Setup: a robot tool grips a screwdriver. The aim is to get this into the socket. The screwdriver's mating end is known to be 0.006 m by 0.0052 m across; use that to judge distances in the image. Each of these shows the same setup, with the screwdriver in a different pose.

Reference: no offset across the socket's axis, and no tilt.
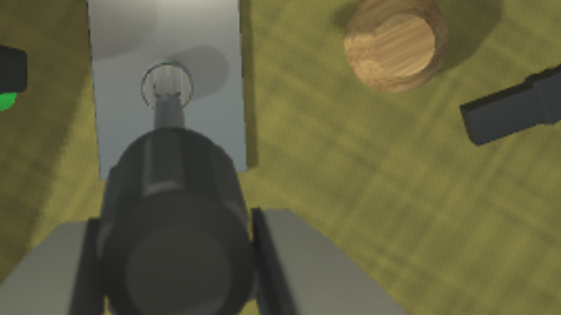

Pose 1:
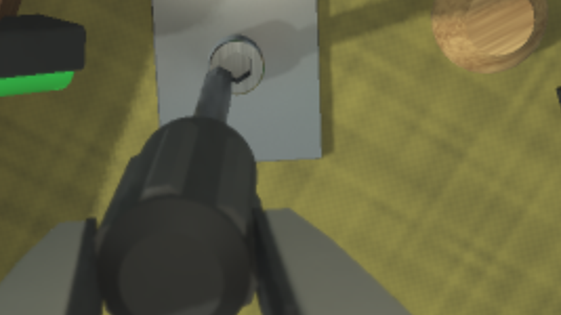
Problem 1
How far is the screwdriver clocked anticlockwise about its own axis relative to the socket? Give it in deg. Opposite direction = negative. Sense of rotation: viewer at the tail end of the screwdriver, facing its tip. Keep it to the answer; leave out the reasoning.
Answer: 1
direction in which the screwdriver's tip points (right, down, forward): [0.05, -0.28, 0.96]

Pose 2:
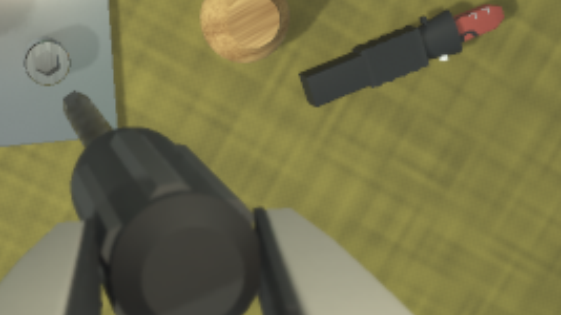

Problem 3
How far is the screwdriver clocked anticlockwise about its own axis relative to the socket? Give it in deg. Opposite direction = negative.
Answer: 0
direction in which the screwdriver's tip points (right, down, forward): [-0.22, -0.23, 0.95]

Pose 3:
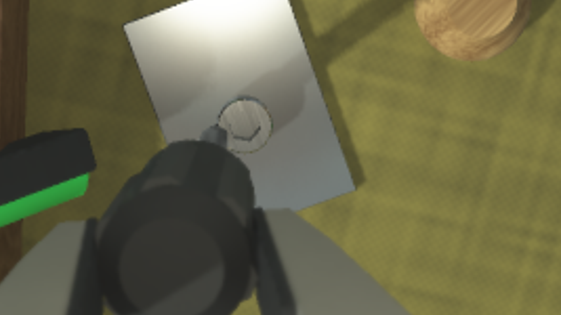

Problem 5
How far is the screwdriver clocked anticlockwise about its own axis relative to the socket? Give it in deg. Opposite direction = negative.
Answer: -17
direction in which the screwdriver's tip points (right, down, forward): [0.04, -0.17, 0.98]

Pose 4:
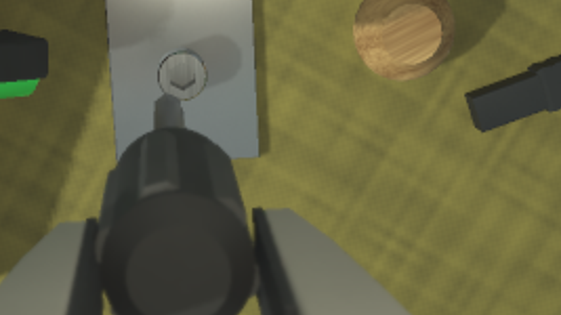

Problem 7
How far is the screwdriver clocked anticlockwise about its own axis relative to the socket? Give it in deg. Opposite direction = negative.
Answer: 4
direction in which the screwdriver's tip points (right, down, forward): [-0.05, -0.23, 0.97]

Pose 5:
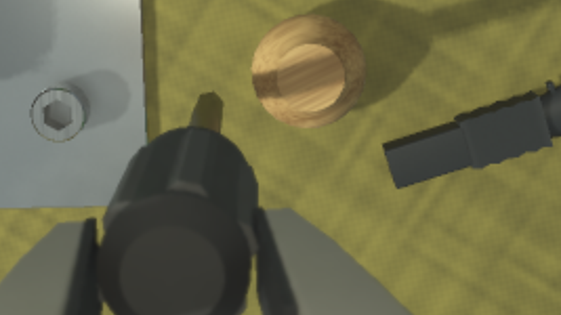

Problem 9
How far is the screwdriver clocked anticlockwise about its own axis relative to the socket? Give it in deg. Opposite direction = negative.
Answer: -19
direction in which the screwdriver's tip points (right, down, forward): [0.03, -0.23, 0.97]
